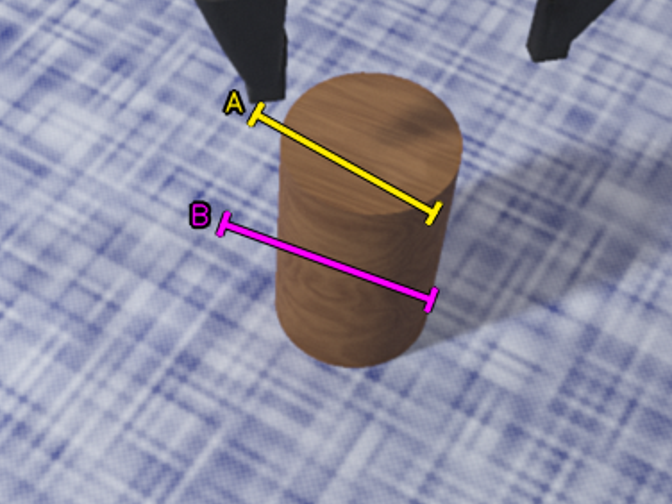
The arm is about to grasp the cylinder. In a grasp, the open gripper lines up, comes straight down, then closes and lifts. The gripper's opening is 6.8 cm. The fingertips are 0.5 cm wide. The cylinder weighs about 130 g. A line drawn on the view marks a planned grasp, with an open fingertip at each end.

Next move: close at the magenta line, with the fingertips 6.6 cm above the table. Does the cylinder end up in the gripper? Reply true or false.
false
